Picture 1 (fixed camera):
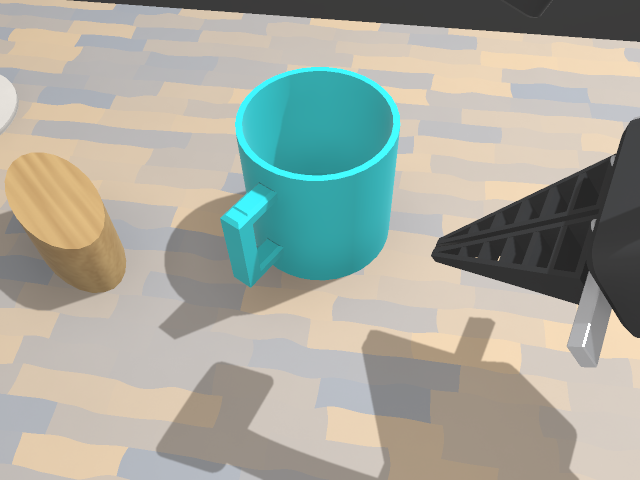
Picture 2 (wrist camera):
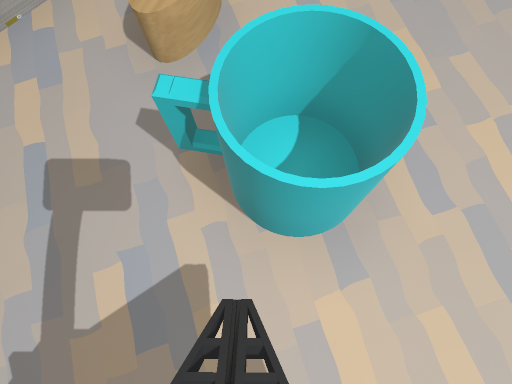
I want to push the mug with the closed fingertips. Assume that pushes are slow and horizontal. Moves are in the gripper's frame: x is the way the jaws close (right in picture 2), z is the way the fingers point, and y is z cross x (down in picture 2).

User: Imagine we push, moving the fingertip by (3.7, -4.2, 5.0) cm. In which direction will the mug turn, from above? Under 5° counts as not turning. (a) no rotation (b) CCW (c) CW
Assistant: b
